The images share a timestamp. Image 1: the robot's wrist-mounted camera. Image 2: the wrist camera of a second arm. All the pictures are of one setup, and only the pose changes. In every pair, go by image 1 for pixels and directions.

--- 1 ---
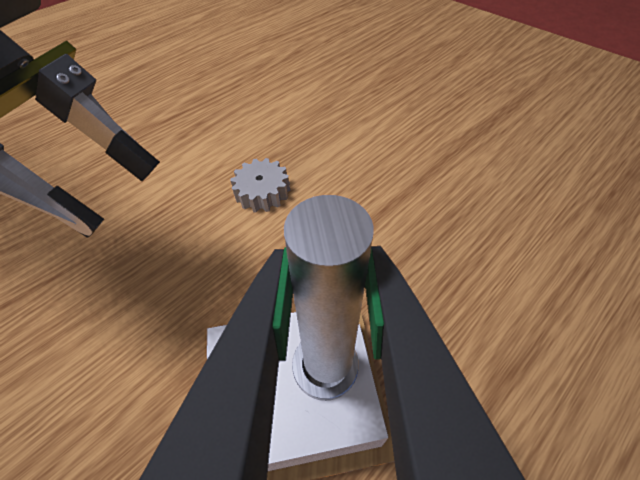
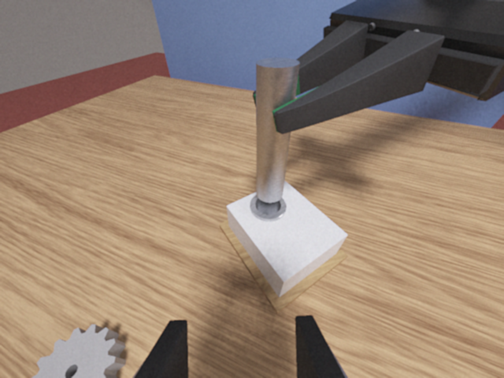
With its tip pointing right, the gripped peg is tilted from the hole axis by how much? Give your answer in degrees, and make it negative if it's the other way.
-1
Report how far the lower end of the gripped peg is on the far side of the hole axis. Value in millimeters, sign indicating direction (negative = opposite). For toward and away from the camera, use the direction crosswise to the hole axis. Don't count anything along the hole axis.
-1.6
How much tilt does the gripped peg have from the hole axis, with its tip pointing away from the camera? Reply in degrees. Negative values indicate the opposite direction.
-1
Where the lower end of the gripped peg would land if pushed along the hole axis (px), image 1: (328, 365)

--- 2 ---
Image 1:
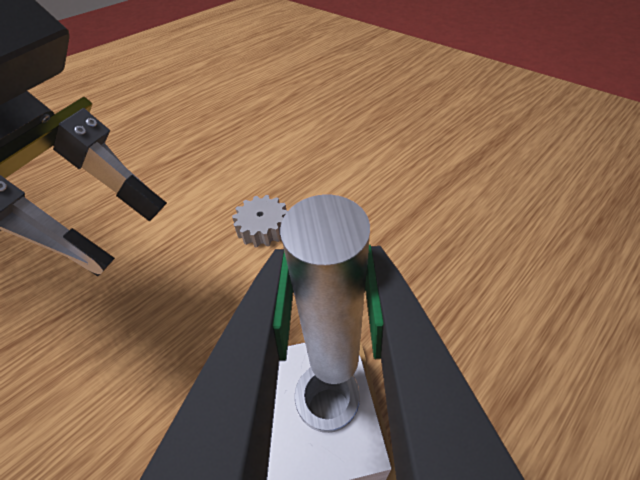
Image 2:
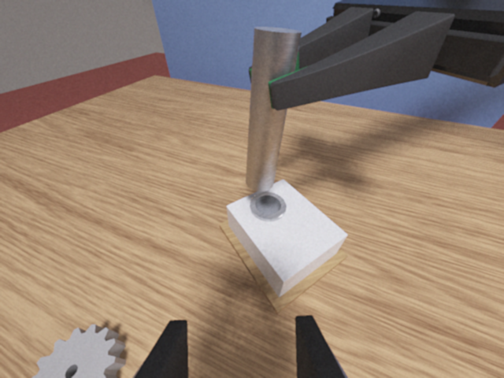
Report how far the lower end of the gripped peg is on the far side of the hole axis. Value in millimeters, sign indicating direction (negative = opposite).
8.1
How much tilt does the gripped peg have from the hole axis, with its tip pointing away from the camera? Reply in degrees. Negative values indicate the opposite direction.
3
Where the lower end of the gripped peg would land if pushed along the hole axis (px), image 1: (335, 378)

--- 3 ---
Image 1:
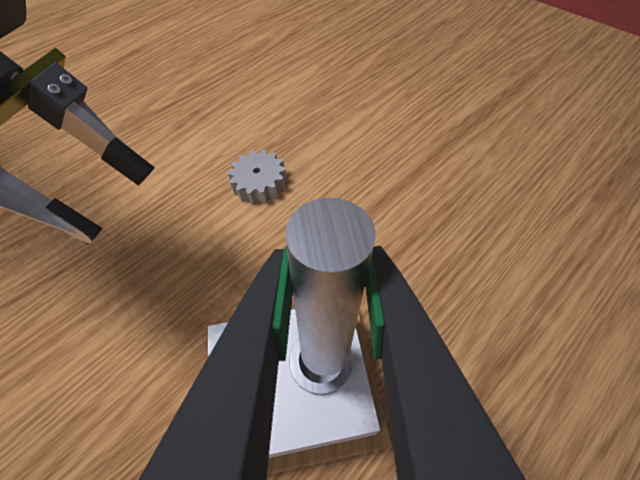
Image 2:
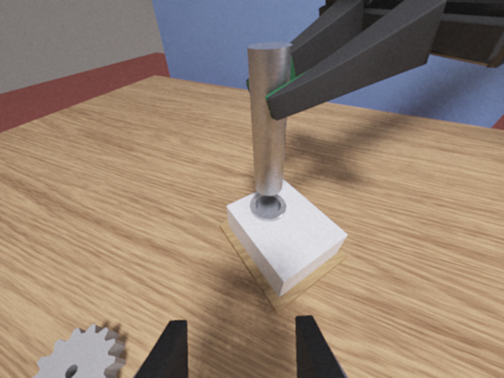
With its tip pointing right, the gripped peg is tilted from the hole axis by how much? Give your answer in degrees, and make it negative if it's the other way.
-3
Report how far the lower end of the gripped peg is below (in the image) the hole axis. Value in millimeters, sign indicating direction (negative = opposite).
0.5
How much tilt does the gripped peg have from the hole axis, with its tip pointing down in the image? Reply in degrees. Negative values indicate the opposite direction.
3
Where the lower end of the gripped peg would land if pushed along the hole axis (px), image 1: (326, 360)

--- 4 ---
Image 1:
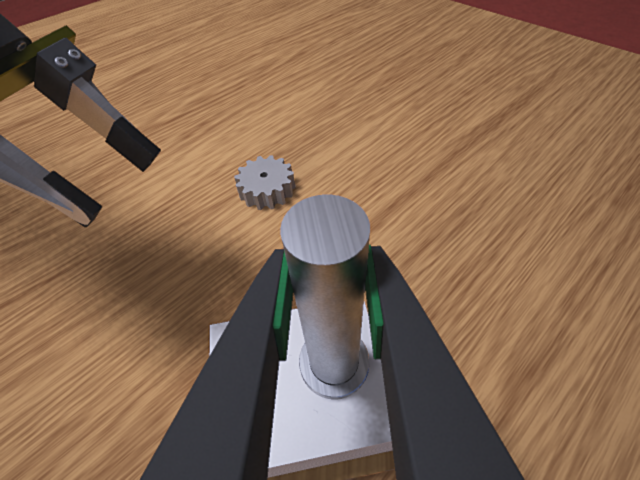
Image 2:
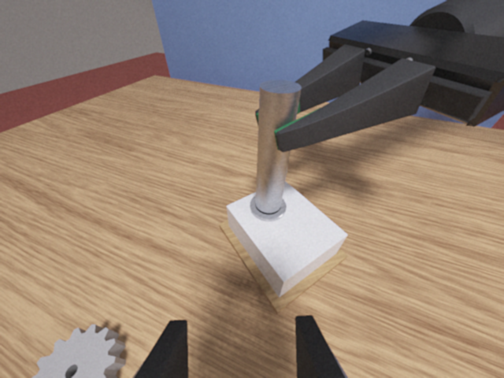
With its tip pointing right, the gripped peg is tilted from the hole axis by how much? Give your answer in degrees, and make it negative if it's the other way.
0
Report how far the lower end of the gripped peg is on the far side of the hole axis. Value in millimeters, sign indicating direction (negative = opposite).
0.0
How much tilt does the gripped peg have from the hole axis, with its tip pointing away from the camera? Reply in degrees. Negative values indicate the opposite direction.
0
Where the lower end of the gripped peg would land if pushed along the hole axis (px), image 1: (334, 359)

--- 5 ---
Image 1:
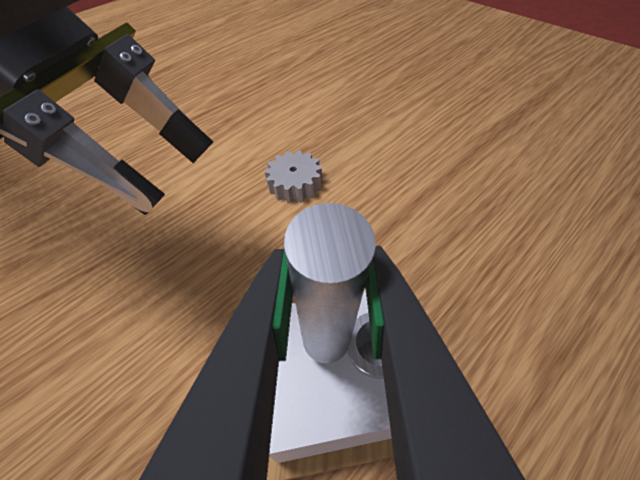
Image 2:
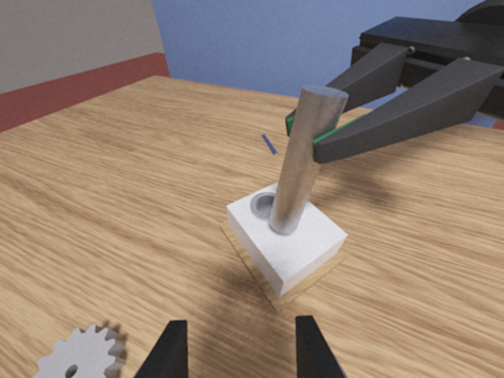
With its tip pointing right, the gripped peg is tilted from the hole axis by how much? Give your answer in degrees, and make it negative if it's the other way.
-3
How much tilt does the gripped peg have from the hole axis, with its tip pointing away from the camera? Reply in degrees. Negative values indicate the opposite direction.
7
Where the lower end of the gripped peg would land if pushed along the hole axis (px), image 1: (326, 342)

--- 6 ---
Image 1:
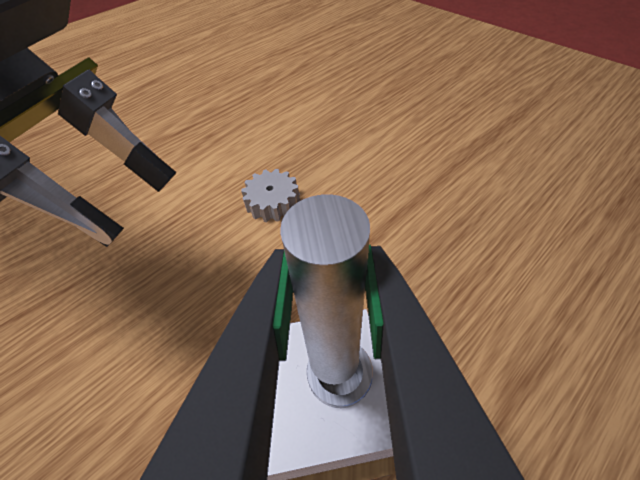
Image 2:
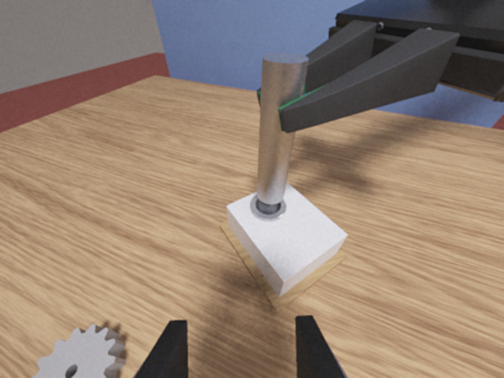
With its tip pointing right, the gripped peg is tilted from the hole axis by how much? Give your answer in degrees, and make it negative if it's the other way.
0
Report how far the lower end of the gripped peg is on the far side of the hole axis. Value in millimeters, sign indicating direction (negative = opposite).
0.5
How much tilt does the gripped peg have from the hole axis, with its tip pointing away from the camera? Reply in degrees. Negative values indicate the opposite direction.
0
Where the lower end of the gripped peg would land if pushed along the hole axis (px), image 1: (334, 369)
